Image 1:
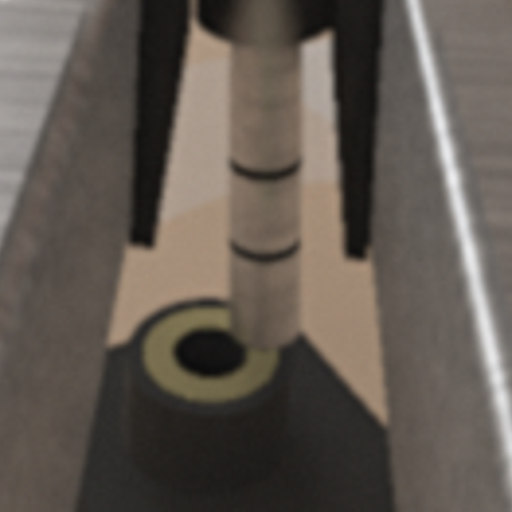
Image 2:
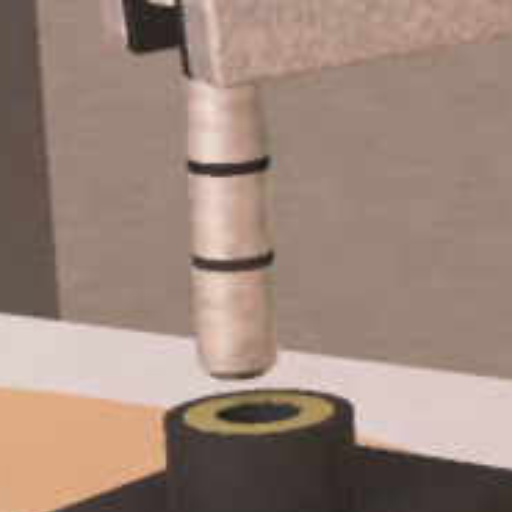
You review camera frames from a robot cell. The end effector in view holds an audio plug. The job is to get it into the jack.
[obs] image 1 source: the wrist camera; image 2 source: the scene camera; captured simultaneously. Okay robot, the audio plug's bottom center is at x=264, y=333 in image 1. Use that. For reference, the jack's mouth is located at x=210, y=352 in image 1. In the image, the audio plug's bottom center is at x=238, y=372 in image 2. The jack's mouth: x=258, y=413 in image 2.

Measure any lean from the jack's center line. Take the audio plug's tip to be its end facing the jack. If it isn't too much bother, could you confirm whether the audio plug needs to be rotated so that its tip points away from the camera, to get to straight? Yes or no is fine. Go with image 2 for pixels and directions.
No
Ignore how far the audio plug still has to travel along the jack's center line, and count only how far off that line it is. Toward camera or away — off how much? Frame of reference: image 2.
4.5 mm away from the camera.
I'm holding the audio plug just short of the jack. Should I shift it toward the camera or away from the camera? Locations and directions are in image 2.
I should shift it toward the camera.
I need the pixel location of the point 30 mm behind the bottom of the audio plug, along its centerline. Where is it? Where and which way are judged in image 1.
x=265, y=13
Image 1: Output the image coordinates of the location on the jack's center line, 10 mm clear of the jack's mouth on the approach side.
x=215, y=249
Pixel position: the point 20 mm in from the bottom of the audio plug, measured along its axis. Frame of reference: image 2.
x=226, y=122
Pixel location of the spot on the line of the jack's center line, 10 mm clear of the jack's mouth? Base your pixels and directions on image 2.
x=251, y=287
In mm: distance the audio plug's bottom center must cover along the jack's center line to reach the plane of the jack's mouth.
2.2 mm
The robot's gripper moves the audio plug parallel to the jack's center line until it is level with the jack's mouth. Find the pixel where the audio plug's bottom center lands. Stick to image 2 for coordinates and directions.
x=240, y=399
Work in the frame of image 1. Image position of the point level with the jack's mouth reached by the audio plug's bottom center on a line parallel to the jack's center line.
x=263, y=356
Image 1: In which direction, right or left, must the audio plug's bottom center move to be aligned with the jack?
Left
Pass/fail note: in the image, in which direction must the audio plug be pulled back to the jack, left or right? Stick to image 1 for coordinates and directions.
Left
